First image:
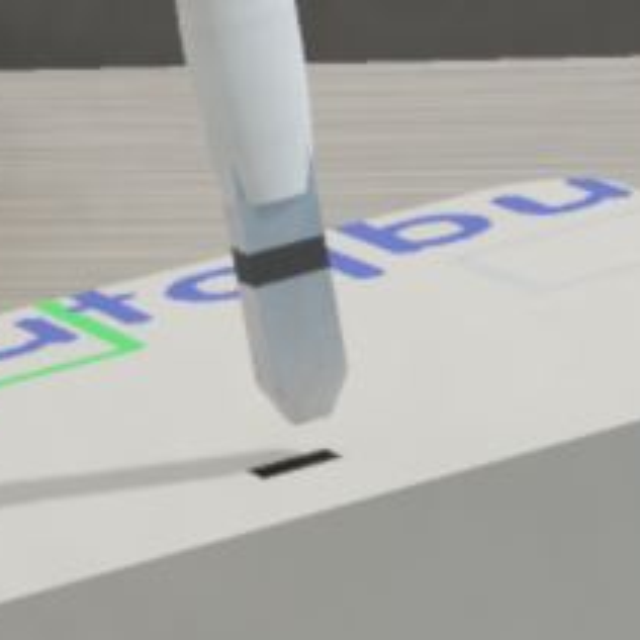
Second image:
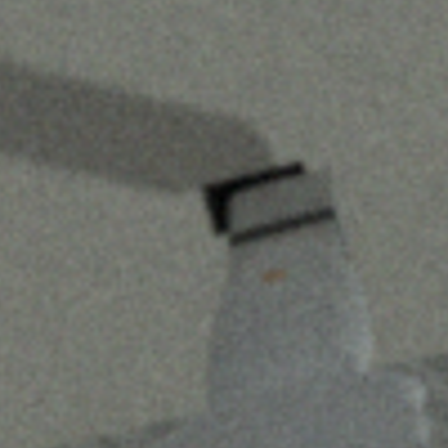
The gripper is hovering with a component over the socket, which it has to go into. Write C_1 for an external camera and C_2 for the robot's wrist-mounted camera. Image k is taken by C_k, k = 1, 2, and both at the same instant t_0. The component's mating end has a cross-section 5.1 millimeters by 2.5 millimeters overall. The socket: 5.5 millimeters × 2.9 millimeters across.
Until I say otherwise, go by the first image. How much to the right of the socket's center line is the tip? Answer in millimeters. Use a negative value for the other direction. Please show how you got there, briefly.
Tip at [309, 418], socket at [294, 463]
Gap along the axis ≈ 2.3 mm
Pushed straight in, it lands at [315, 454]
Its miss has a component of 22.8 px to the right
Scale that way ≈ 16.28 px/mm
Offset = 22.8 / 16.28 = 1.4 mm
Answer: 1.4
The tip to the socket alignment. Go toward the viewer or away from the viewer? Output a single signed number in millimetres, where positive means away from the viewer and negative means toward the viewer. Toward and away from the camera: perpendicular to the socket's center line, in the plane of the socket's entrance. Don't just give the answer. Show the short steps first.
The first image: tip at [309, 418], socket at [294, 463]
The second image: tip at [288, 190], socket at [258, 199]
Let g be the gap along the axis, d the offset away from the first image's camera, and s the offset to the right in the first image
s ≈ 1.4 mm
In the first image it looks 2.6 mm out along the axis: 0.96 g + 0.28 d = 2.6
In the second image it looks -0.5 mm out along the axis: 0.27 g - 0.96 d + 0.08 s = -0.5
Solving: g = 2.3 mm, d = 1.3 mm
Answer: -1.3
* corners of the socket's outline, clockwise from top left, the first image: [244, 470], [325, 448], [344, 457], [263, 479]
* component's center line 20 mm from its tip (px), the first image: [253, 104]
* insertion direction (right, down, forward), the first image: [0.12, 0.93, 0.35]
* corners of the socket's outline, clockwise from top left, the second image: [200, 186], [303, 160], [316, 212], [214, 237]
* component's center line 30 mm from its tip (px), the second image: [288, 390]
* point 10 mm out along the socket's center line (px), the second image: [257, 254]
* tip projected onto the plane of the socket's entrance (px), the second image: [288, 178]
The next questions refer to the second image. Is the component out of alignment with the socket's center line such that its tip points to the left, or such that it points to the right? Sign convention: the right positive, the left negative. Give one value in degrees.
0
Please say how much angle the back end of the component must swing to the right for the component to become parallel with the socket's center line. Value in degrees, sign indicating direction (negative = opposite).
0
